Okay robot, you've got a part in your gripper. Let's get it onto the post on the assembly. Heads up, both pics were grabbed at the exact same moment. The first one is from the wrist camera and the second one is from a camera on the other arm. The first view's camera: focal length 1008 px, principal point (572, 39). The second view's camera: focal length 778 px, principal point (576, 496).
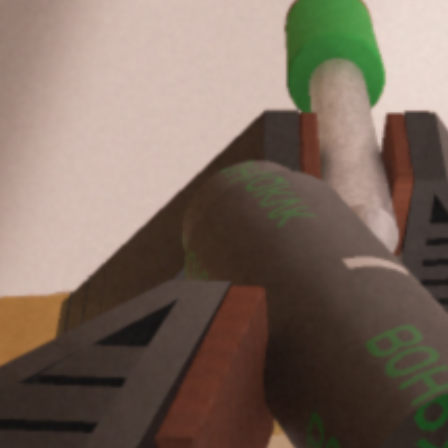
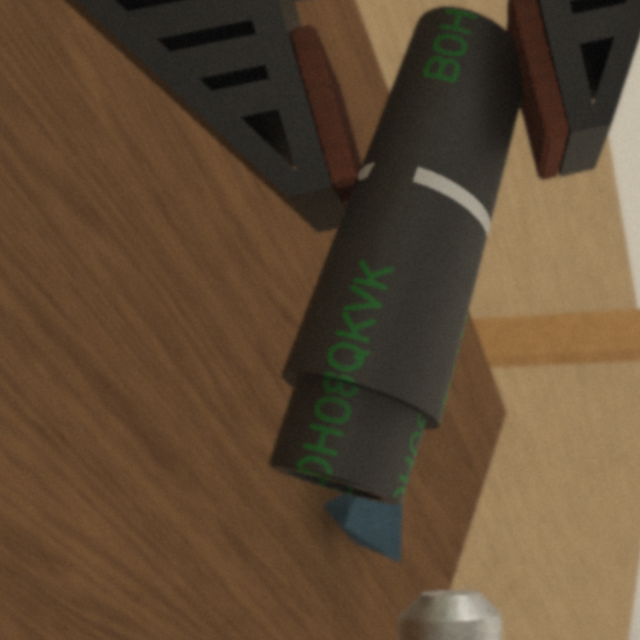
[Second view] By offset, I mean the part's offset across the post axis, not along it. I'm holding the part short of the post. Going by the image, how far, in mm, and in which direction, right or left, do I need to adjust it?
10.2 mm, right
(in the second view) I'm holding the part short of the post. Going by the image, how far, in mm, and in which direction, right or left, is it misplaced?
10.2 mm, left
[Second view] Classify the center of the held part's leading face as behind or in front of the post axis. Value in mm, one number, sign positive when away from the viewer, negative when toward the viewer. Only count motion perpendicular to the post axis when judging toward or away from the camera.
10.5
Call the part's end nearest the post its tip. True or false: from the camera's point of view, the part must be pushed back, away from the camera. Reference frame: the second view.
False
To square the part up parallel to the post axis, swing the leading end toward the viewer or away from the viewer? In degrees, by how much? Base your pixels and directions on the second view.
3.8° away
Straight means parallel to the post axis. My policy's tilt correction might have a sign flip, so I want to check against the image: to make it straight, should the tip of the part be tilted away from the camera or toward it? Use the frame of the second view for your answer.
The tip should be tilted away from the camera.
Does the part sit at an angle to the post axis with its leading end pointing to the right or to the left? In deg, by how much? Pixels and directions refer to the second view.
16.9° left
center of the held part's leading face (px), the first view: (249, 223)
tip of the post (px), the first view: (361, 246)
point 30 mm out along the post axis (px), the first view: (385, 410)
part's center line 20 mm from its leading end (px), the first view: (310, 299)
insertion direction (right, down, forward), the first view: [-0.26, -0.29, 0.92]
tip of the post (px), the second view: (449, 592)
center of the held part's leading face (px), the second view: (335, 486)
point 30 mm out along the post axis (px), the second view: (446, 253)
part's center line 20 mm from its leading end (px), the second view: (394, 299)
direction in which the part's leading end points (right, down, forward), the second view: [-0.25, 0.96, -0.15]
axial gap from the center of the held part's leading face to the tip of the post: 9.8 mm
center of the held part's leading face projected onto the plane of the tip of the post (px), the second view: (336, 586)
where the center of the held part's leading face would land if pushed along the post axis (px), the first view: (252, 182)
